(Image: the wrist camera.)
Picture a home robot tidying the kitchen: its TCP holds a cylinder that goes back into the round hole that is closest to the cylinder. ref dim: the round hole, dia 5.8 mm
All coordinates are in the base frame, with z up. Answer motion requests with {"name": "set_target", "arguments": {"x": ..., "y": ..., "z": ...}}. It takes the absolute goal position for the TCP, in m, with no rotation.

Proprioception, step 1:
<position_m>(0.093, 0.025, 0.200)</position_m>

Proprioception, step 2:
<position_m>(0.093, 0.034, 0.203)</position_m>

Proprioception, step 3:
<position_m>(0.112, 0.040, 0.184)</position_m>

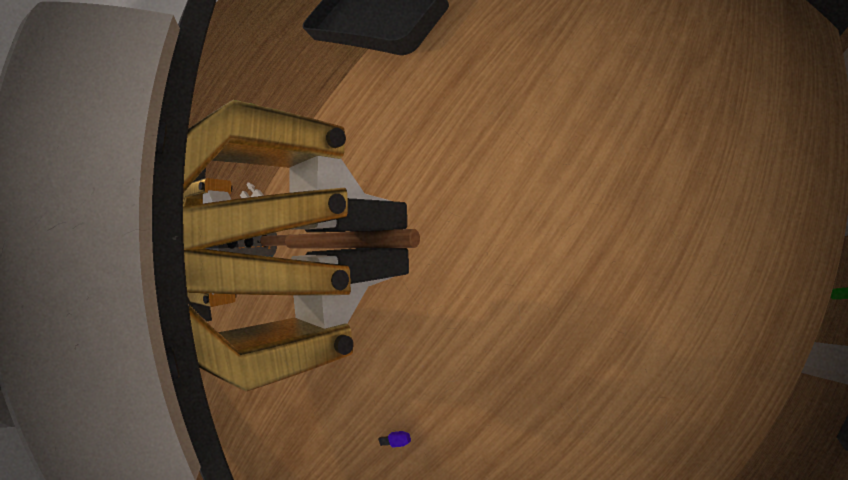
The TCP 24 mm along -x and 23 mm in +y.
{"name": "set_target", "arguments": {"x": 0.088, "y": 0.063, "z": 0.184}}
